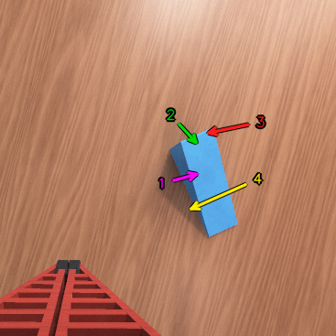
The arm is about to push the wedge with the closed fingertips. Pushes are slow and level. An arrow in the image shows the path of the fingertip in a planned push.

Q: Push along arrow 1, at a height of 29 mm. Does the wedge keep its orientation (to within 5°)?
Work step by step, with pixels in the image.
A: The push goes from (173, 180) to (196, 174).
In the image, it goes mostly right.
The center of mass is at (201, 172). Projected to the push's height, it's at (205, 171).
The push's line passes through the center of mass.
Pushing right, through the center of mass, slides it with almost no turn.
Answer: Yes
